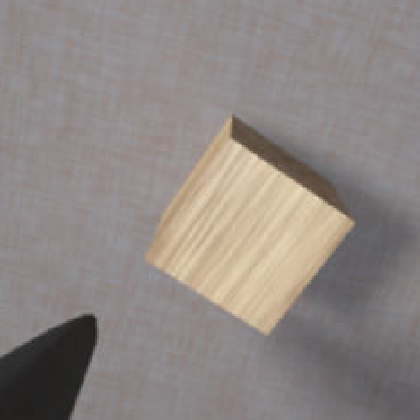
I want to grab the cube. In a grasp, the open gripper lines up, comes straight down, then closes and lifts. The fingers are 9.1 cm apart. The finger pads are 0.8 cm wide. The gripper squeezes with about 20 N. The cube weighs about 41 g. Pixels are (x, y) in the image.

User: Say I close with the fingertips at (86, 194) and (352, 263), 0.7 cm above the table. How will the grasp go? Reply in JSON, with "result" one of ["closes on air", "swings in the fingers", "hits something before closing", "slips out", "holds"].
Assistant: {"result": "holds"}
